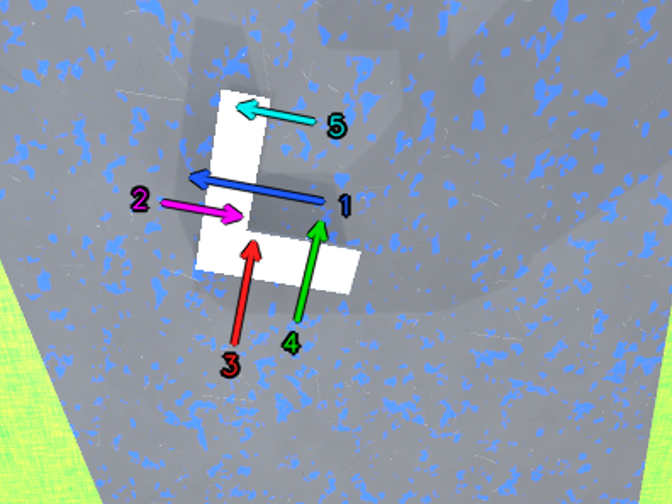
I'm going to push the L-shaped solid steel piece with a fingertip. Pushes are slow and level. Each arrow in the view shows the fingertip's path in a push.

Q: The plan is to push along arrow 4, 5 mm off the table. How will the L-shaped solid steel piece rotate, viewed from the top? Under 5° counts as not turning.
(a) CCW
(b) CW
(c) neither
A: a

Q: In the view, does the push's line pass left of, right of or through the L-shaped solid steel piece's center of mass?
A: Right of it

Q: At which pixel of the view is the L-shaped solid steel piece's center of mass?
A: [258, 221]

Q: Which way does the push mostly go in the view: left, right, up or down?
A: up
